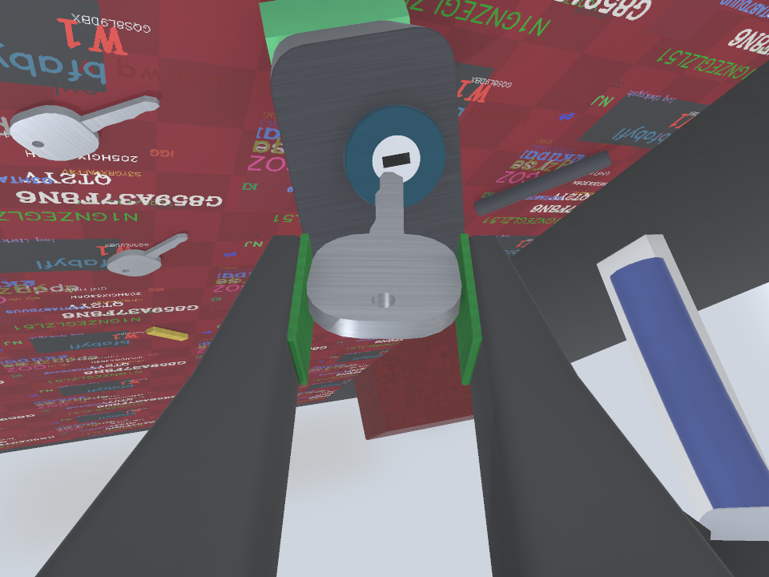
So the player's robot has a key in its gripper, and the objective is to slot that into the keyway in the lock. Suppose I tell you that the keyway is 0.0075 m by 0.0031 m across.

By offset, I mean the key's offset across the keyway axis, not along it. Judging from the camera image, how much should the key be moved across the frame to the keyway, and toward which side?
4.6 mm toward the right
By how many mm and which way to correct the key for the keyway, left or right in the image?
4.6 mm right
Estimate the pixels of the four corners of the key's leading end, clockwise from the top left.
(383, 172), (392, 172), (392, 182), (384, 182)
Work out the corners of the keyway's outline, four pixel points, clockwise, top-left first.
(382, 156), (409, 152), (410, 163), (383, 168)
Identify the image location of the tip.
(388, 177)
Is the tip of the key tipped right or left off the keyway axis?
right
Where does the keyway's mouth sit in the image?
(396, 160)
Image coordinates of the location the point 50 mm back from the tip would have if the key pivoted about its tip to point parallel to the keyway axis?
(445, 267)
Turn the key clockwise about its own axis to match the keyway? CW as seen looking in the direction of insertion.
no
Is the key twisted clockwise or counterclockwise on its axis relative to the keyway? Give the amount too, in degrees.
clockwise, 7 deg
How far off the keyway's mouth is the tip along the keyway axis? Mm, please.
12.8 mm
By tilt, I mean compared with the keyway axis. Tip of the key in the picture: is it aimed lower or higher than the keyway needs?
higher
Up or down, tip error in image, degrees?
Up 8°
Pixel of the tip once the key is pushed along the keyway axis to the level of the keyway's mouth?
(379, 163)
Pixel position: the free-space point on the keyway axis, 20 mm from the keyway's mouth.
(413, 182)
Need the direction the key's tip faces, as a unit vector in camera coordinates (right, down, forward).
[0.02, -0.60, 0.80]
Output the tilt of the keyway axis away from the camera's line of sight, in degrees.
19 deg
